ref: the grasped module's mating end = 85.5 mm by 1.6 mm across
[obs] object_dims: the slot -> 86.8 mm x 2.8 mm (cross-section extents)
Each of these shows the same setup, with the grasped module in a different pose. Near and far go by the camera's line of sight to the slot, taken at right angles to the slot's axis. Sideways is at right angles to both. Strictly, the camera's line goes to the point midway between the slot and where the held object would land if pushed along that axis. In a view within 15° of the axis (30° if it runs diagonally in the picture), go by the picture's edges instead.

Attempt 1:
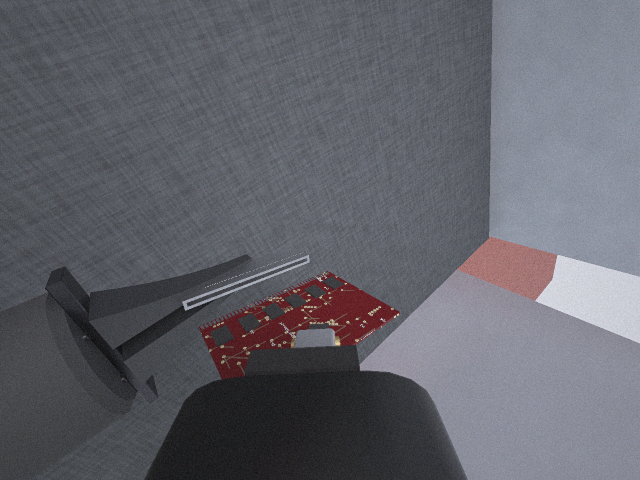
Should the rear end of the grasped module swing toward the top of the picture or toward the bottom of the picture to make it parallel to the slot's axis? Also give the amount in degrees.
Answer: 0.2 degrees down
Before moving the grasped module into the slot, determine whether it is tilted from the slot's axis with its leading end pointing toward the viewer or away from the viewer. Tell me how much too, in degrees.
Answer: 0.0 degrees
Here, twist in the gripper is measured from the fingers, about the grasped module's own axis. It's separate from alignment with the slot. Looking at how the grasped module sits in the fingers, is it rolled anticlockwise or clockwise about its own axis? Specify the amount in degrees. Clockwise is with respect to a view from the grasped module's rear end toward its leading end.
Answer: 0.0 degrees
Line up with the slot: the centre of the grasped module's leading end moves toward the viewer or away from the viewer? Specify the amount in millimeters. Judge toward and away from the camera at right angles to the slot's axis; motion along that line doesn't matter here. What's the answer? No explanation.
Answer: 0.0 mm
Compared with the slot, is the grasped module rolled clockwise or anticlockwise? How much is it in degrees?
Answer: 0.0 degrees
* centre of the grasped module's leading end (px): x=272, y=295

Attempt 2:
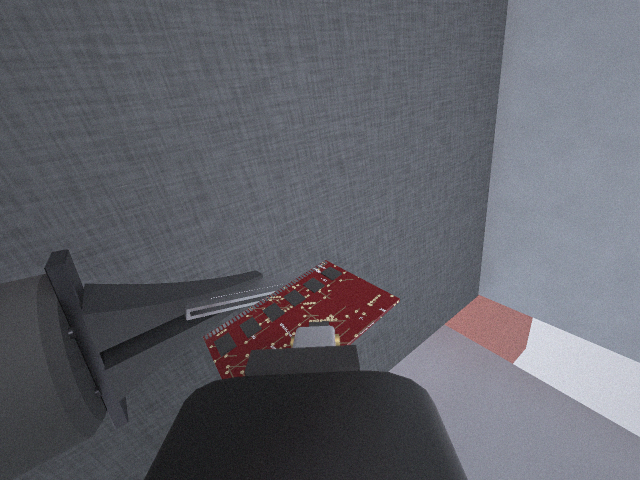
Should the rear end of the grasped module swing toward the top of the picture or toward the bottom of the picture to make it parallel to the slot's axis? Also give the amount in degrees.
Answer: 0.4 degrees up
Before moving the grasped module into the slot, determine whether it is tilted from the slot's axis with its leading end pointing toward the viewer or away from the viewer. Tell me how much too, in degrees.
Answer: 0.5 degrees toward
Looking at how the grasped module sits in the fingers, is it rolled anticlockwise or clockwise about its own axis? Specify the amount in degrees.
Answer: 10.6 degrees anticlockwise
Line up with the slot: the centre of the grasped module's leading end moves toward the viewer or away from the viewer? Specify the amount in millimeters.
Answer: 4.4 mm away
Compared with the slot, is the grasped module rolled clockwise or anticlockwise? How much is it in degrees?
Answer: 23.1 degrees anticlockwise
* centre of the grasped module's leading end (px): x=272, y=294

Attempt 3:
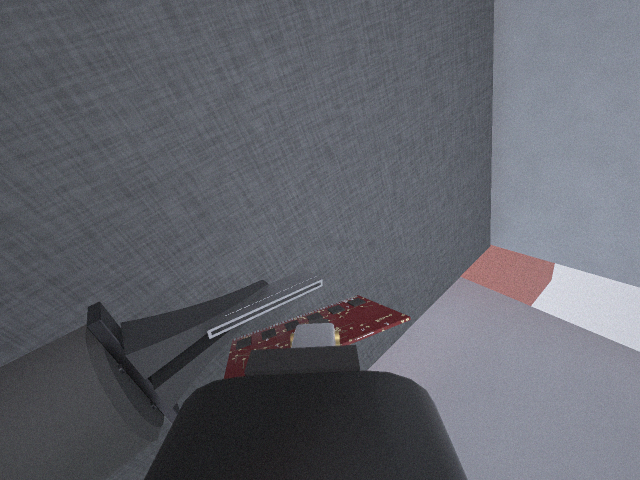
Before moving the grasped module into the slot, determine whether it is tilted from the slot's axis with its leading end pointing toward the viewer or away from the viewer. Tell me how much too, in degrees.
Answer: 29.0 degrees away
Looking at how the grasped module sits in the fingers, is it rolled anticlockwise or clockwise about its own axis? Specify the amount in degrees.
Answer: 5.0 degrees anticlockwise
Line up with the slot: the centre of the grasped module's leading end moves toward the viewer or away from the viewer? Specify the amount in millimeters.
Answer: 0.9 mm toward
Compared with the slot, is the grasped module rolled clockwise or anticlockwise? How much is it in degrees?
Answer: 1.2 degrees anticlockwise
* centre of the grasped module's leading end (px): x=299, y=316

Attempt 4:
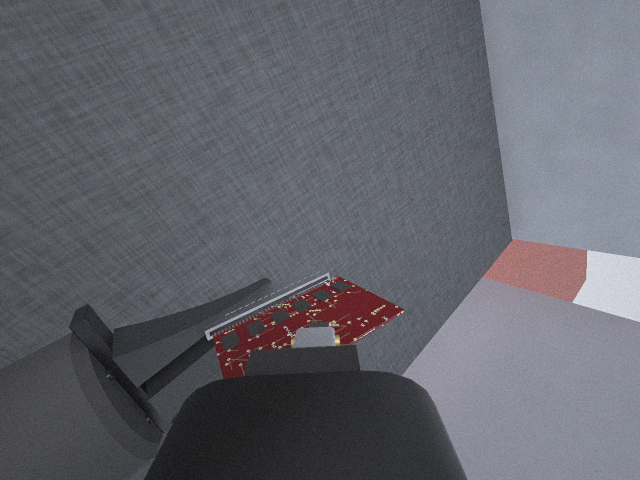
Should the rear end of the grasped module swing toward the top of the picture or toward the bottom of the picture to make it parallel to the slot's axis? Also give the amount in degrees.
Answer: 4.2 degrees up
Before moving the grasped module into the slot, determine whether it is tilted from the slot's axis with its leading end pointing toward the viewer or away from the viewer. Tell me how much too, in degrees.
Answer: 4.0 degrees away
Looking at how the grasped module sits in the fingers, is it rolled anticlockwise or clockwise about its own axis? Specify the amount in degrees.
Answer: 4.9 degrees anticlockwise
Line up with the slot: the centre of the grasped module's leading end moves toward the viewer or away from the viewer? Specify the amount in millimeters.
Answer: 2.8 mm away
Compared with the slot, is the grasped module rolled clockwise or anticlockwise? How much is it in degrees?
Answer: 2.0 degrees anticlockwise
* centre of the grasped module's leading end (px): x=282, y=302

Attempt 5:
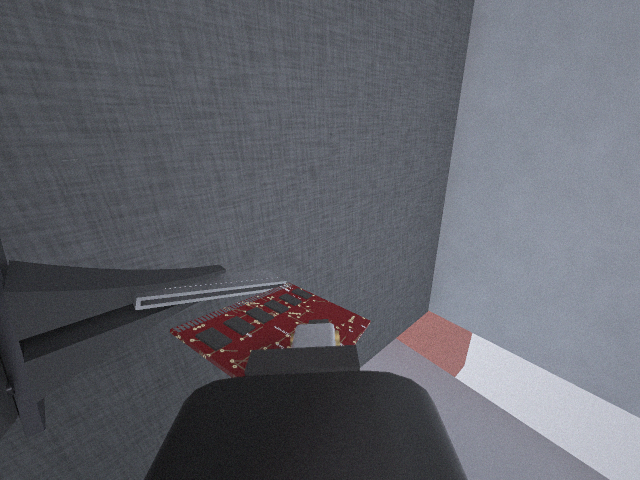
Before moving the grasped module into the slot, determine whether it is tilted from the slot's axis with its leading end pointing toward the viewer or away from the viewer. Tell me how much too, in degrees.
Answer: 16.4 degrees toward
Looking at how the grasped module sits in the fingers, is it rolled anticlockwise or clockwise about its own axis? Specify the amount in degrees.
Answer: 18.4 degrees clockwise
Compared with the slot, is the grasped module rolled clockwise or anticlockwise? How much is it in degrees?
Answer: 0.6 degrees clockwise
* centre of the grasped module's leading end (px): x=245, y=300

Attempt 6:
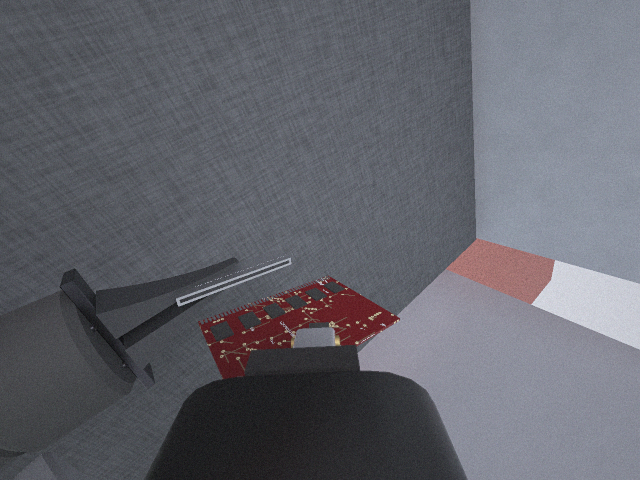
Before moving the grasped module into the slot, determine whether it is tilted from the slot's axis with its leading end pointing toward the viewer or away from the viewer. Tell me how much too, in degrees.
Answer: 0.3 degrees away
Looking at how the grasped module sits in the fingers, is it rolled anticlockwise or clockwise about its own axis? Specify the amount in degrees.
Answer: 4.5 degrees clockwise
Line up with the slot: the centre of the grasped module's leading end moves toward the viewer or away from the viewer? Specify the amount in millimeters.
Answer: 7.5 mm away
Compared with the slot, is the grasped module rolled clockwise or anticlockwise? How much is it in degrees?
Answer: 4.5 degrees clockwise
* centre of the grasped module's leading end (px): x=273, y=295

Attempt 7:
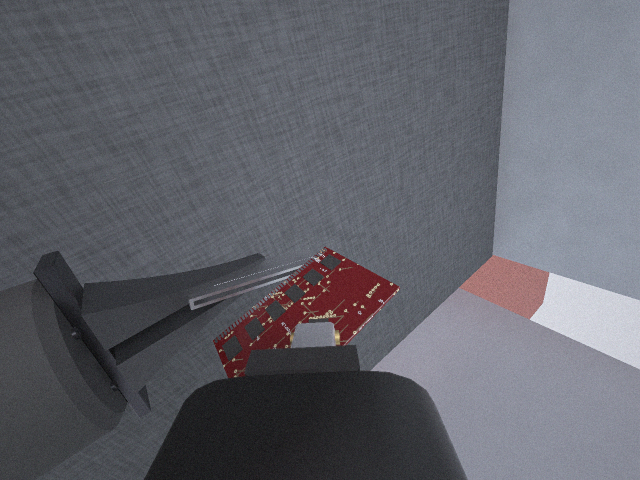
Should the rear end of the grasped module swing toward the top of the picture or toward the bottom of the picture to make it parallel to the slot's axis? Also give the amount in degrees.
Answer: 2.7 degrees up
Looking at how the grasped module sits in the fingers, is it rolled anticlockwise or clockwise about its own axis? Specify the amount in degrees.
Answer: 23.0 degrees anticlockwise
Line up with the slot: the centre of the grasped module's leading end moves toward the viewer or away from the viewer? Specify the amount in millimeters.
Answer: 3.2 mm toward
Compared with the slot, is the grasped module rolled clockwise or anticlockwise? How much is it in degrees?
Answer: 27.4 degrees anticlockwise
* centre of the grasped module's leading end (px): x=274, y=289

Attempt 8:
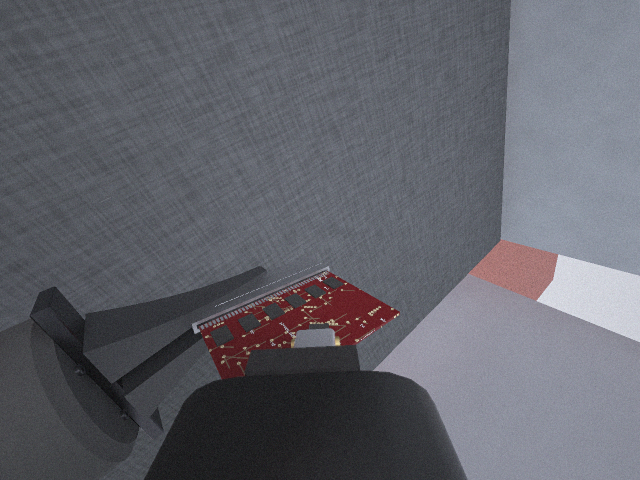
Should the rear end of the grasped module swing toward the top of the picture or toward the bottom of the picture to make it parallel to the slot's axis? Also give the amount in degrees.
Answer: 0.0 degrees
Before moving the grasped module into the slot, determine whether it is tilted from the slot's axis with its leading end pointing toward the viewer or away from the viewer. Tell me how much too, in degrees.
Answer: 0.0 degrees
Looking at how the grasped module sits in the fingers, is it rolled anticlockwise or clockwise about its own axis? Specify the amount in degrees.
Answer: 0.0 degrees
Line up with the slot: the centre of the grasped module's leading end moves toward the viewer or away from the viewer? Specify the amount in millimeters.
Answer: 0.0 mm
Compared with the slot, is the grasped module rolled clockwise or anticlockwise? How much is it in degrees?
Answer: 0.0 degrees
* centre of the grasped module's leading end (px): x=272, y=295
